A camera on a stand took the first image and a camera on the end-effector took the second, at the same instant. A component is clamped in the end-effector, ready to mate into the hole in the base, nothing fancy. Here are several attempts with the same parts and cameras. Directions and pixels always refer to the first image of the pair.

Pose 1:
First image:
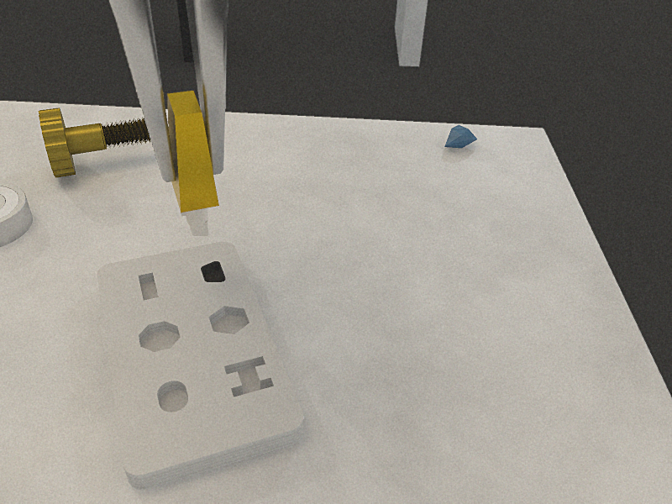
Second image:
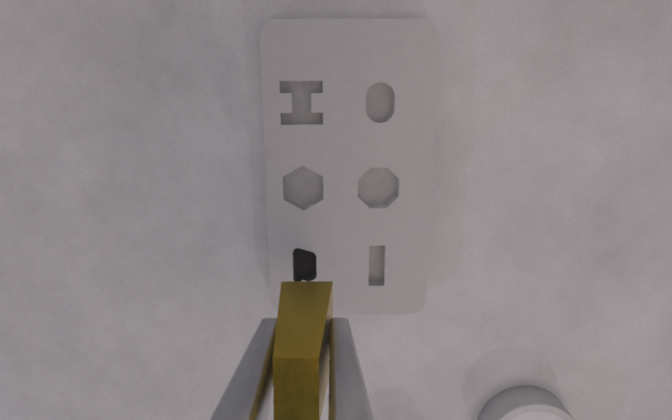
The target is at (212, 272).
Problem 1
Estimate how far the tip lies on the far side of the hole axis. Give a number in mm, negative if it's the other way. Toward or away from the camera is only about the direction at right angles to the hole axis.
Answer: 1

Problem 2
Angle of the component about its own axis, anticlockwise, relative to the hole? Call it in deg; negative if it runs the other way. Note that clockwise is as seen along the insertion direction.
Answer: 0

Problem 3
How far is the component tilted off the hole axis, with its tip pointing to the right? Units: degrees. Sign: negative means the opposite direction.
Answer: -1
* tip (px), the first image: (198, 227)
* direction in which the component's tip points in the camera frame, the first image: [-0.08, 0.69, 0.72]

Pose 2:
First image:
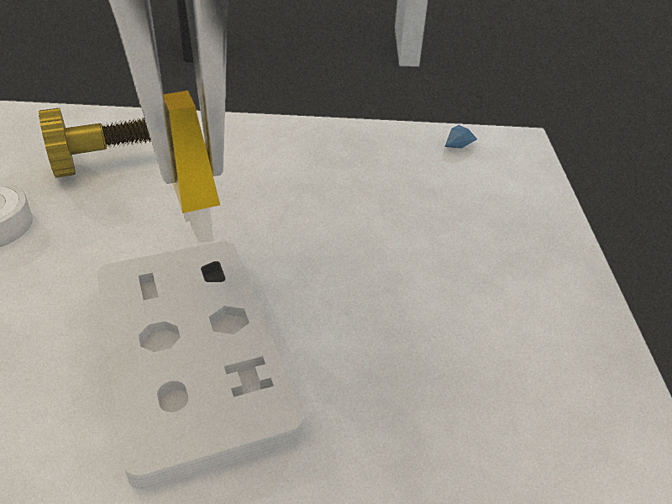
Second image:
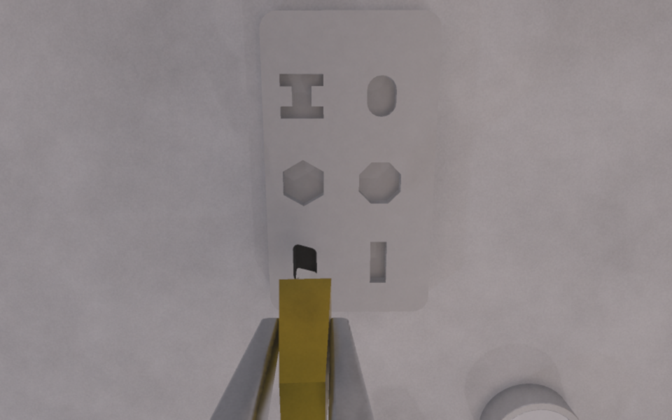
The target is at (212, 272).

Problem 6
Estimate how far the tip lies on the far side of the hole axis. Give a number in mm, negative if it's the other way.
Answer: -1

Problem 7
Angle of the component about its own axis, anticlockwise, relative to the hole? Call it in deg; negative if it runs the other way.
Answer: 0

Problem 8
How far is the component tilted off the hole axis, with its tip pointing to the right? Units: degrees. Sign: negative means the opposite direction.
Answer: 3
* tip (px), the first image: (203, 234)
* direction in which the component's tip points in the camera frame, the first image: [0.01, 0.78, 0.63]

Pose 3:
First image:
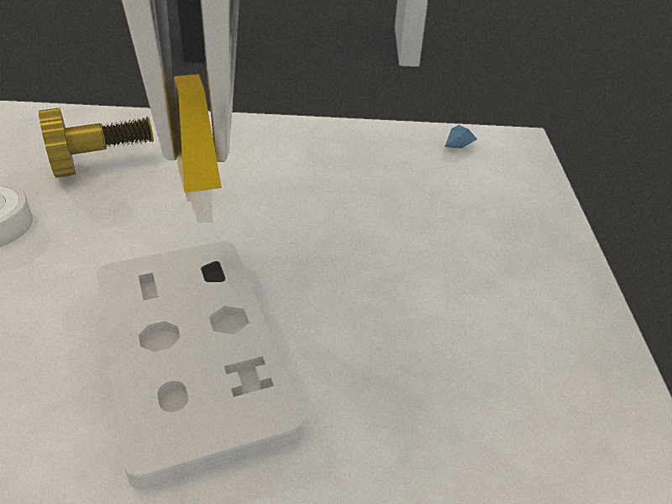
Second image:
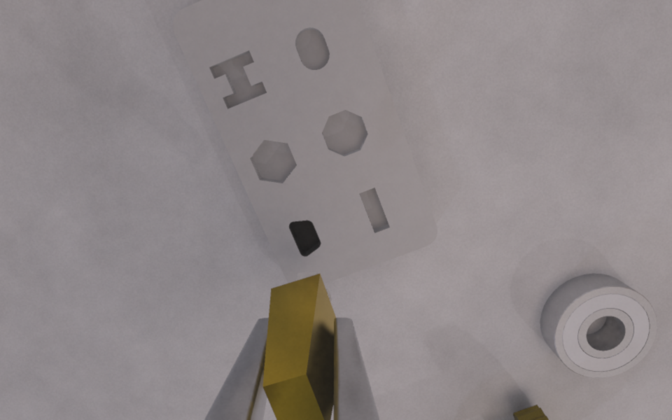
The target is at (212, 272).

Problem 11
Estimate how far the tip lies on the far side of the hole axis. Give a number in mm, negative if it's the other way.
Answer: 11

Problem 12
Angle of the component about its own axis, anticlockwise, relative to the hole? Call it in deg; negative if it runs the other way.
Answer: -3

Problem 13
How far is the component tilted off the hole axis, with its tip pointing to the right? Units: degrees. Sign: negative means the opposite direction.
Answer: 0
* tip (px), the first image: (203, 215)
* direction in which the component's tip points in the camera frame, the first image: [-0.05, 0.77, 0.63]

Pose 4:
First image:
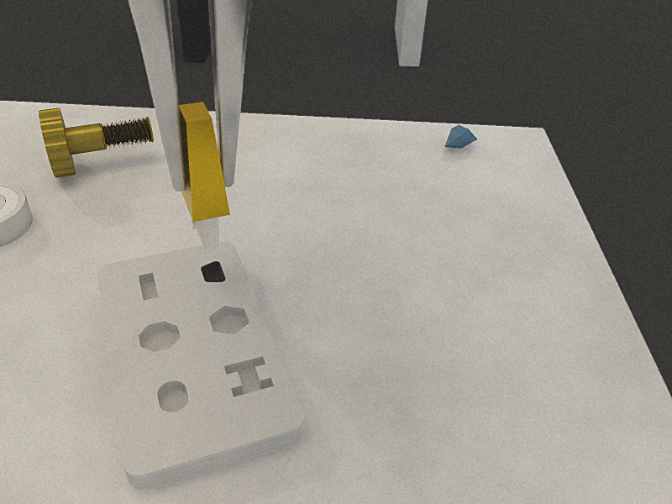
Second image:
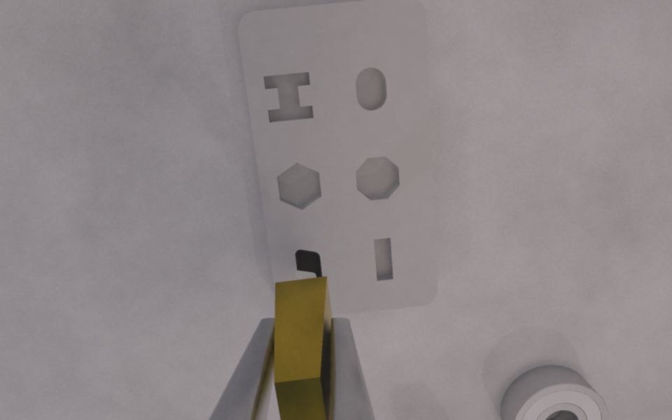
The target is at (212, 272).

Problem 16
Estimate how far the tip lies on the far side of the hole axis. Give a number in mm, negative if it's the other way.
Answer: 0

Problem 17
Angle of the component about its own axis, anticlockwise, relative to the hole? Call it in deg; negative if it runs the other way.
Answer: 1

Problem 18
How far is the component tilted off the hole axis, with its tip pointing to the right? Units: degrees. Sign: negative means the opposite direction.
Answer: 0
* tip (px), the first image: (209, 242)
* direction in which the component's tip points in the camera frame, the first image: [-0.04, 0.77, 0.63]
